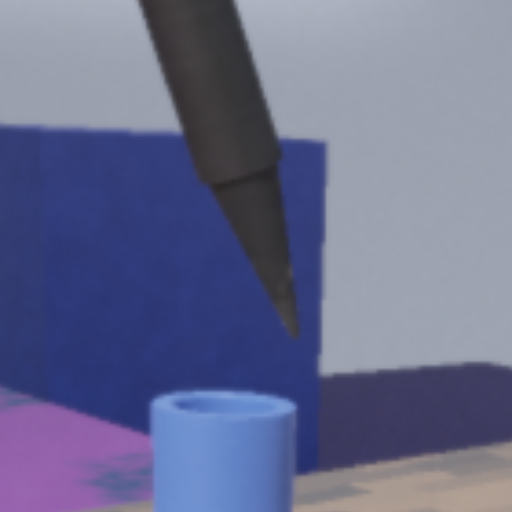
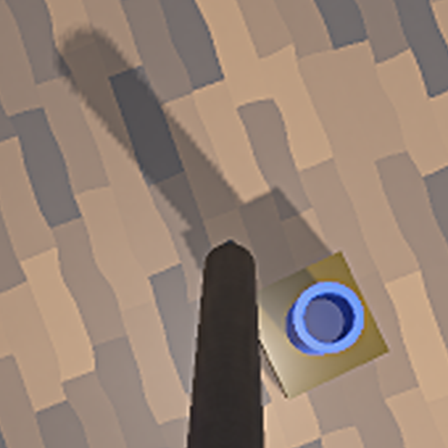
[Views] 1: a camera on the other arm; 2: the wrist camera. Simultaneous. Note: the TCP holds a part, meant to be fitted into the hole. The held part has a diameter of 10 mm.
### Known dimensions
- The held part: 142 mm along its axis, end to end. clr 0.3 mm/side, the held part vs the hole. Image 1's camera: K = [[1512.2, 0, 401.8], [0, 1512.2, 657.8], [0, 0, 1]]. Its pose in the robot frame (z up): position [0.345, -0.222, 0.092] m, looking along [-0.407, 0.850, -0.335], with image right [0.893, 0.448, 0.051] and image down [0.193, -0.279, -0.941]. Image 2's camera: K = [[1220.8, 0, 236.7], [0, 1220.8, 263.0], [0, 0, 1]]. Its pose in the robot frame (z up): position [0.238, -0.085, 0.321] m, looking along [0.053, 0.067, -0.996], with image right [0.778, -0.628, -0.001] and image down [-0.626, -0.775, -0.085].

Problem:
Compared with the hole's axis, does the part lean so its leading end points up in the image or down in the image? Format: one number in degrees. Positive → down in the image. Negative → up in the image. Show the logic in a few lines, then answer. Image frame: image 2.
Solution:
Leading end at (230, 241)
50 mm back along its center line: (228, 317)
If it were straight, that would be at (228, 210)
The difference has a component of 104.8 px down in the image
At about 5.9 px/mm, that's 104.8 / 5.9 = 17.8 mm
Its rear end leans asin(17.8 / 50) = 21° that way, so its leading end points up in the image
Answer: -21

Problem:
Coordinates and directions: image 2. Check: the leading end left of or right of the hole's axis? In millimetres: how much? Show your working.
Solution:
Leading end at (230, 241), hole at (328, 317)
Gap along the axis ≈ 3.7 mm
Pushed straight in, it lands at (230, 243)
Its miss has a component of 98.1 px left
Scale that way ≈ 4.73 px/mm
Offset = 98.1 / 4.73 = 20.7 mm
Answer: 20.7 mm left

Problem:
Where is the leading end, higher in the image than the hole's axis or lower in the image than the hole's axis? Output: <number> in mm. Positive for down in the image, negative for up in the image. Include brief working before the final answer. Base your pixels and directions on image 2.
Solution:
Leading end at (230, 241), hole at (328, 317)
Gap along the axis ≈ 3.7 mm
Pushed straight in, it lands at (230, 243)
Its miss has a component of 74.1 px up in the image
Scale that way ≈ 4.72 px/mm
Offset = 74.1 / 4.72 = 15.7 mm
Answer: -15.7

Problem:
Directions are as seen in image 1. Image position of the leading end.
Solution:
(296, 337)

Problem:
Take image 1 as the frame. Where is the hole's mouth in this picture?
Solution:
(224, 404)

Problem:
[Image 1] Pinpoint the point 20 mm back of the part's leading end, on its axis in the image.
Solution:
(242, 170)

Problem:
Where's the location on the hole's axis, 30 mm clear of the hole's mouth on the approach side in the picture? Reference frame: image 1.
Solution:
(228, 97)

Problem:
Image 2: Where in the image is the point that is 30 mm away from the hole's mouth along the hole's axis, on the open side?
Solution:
(340, 310)

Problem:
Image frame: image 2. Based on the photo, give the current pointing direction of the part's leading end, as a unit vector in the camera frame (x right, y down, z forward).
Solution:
[0.00, -0.27, 0.96]

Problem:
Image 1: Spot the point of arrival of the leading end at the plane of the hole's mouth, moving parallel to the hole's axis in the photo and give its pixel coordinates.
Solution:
(295, 369)

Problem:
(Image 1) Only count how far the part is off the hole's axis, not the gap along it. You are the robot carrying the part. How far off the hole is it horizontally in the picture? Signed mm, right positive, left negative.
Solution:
+7.8 mm

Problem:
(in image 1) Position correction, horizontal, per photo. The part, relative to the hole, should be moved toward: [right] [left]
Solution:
Left

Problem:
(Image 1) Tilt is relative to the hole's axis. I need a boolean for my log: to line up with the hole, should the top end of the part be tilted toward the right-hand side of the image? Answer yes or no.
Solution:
yes

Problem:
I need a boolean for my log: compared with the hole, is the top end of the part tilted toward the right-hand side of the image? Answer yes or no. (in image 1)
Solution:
no
